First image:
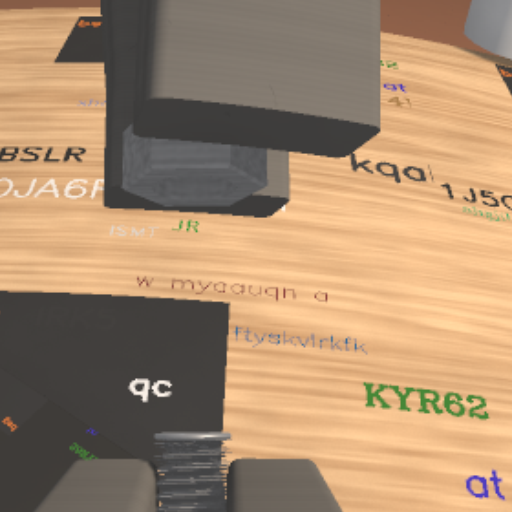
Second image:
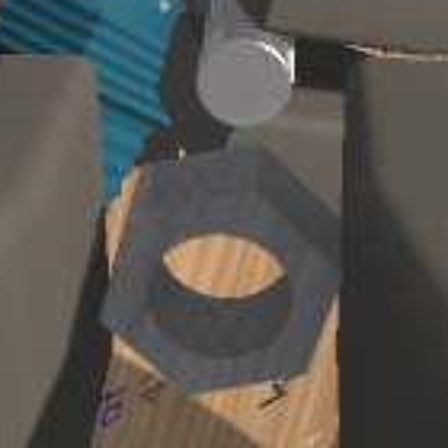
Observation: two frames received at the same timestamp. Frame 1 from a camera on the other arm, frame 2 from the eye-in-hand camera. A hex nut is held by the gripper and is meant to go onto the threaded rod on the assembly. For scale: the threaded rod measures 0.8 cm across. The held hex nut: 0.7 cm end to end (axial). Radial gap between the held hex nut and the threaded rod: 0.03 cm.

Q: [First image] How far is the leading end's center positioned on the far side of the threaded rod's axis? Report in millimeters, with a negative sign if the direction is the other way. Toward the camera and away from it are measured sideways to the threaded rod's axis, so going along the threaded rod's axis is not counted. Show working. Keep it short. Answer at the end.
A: The first image: leading end at [194, 188], threaded rod at [192, 432]
The second image: leading end at [225, 240], threaded rod at [243, 85]
Let g be the gap along the axis, d the offset away from the first image's camera, and s the offset to the right in the first image
s ≈ 0.1 mm
In the first image it looks 25.2 mm out along the axis: 1.0 g + 0.01 d = 25.2
In the second image it looks 0.0 mm across the axis (right is positive): -0.99 d + 0.12 s = 0.0
Solving: g = 25.2 mm, d = 0.0 mm
=> 0.0
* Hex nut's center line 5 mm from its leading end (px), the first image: [194, 144]
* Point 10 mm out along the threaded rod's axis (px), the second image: [237, 138]
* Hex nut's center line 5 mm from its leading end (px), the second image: [221, 282]
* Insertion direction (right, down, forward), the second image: [0.01, -0.46, 0.89]
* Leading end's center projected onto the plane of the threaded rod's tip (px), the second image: [243, 84]
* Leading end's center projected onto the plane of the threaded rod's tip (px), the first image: [193, 432]
